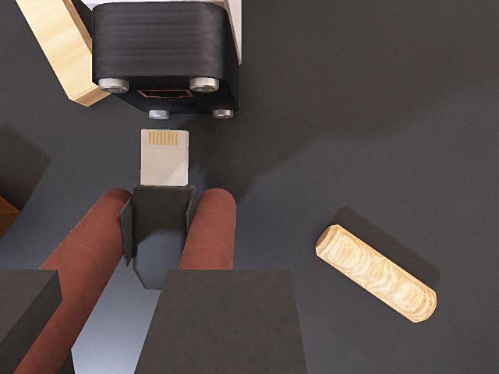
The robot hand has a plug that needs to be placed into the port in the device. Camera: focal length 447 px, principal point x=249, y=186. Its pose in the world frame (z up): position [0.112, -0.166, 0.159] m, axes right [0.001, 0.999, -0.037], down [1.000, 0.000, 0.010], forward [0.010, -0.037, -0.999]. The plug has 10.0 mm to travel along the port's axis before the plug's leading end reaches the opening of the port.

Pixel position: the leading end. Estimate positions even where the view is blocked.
x=165, y=129
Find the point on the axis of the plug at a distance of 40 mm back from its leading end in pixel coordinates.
x=163, y=274
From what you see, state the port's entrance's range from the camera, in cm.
12.6 cm
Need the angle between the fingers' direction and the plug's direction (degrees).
76 degrees
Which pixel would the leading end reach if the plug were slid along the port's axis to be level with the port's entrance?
x=165, y=92
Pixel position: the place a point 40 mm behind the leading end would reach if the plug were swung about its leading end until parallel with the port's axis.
x=166, y=277
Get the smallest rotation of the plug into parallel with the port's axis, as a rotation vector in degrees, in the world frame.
[0, -5, 2]
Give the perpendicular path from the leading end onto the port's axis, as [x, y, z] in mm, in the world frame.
[0.0, 0.0, -1.0]
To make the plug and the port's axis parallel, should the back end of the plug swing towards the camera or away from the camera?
towards
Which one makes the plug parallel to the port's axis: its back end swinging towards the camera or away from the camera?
towards
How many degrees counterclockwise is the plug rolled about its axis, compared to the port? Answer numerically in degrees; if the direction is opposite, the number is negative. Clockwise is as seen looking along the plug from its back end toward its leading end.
-2
